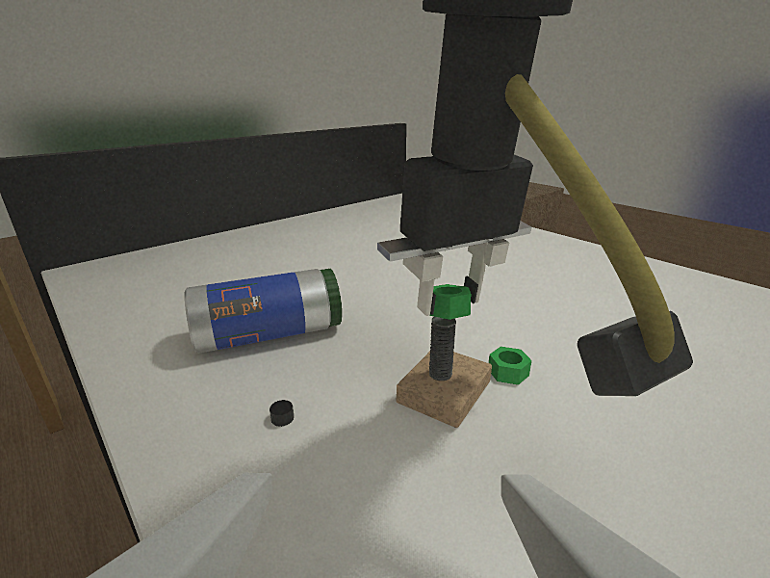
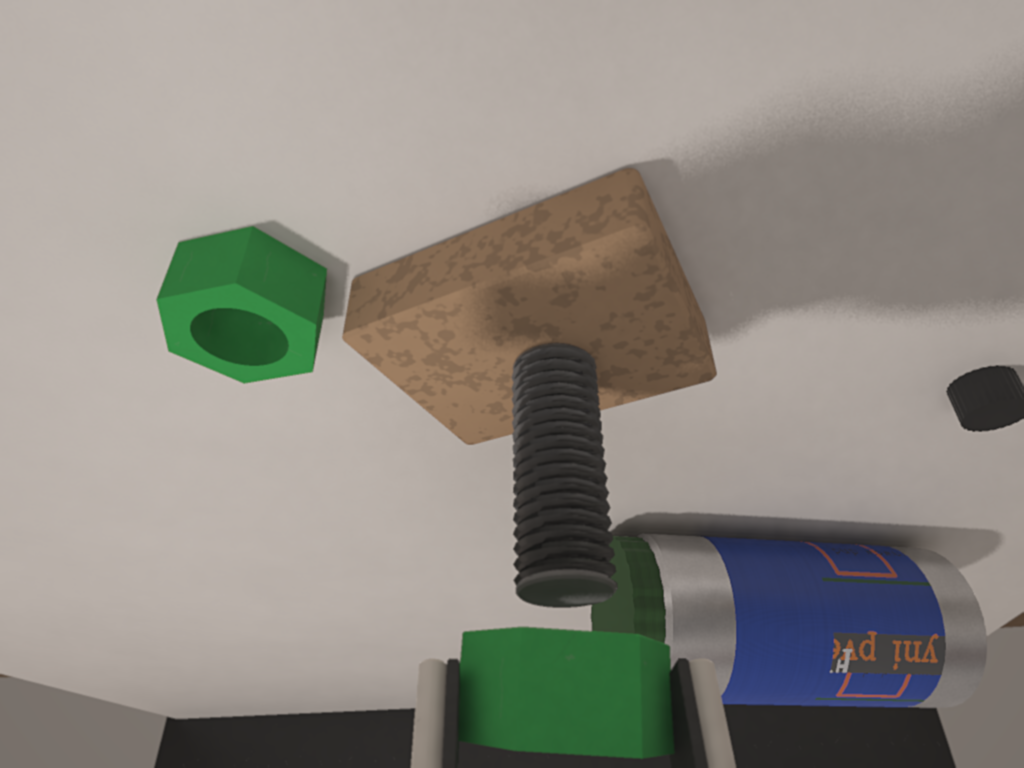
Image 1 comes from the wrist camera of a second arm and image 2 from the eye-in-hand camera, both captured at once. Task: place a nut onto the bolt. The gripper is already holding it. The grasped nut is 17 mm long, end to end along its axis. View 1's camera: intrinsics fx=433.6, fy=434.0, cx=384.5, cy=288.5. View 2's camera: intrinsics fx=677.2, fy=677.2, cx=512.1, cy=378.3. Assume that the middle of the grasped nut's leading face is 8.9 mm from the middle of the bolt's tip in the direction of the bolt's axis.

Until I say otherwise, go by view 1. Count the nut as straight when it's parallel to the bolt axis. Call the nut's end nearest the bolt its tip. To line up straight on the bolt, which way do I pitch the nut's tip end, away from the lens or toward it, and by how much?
Away from the lens, 10°
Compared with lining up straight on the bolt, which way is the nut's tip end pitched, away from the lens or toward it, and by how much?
Toward the lens, 10°
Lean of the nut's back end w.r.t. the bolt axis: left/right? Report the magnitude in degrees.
left, 3°
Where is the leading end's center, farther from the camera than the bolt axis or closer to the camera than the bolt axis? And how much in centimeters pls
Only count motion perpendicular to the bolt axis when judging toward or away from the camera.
closer, 0.3 cm
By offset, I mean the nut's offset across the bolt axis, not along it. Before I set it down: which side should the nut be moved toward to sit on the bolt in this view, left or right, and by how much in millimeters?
Left, 3 millimeters
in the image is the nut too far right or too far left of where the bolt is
too far right
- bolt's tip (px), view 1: (443, 319)
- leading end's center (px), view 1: (448, 311)
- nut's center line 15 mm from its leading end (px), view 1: (448, 292)
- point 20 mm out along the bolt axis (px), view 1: (445, 297)
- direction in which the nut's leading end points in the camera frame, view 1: [0.03, 0.96, 0.27]
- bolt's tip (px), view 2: (566, 594)
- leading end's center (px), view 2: (566, 637)
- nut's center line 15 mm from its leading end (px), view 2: (564, 733)
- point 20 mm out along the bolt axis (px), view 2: (572, 710)
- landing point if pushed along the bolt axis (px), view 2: (564, 587)
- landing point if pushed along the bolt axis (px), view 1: (447, 321)
